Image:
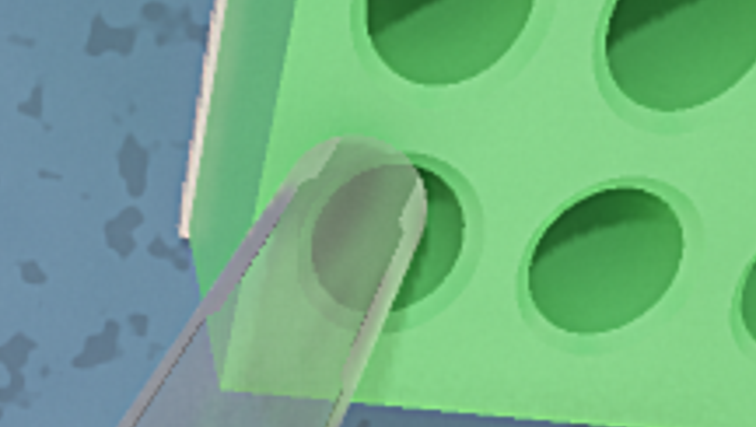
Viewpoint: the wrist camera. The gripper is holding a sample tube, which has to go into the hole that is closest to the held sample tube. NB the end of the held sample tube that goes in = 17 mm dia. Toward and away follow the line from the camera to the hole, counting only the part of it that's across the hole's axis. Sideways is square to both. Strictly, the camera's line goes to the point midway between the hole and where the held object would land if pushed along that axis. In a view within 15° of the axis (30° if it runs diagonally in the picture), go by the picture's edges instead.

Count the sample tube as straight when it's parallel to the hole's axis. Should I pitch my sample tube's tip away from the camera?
No.

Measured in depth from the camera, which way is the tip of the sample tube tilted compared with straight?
Away from the camera

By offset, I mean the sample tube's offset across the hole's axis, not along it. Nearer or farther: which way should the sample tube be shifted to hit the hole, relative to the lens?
Farther

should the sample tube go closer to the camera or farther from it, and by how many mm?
farther from the camera, 7.9 mm

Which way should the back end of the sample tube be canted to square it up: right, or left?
It should be canted right.

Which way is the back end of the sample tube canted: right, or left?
It's canted left.

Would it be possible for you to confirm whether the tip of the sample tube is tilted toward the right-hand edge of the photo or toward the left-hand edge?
It is tilted toward the right-hand edge.

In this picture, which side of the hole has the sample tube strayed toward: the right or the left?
It has strayed toward the left.

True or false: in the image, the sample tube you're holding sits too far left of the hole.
True

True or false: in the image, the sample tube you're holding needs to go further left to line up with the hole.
False
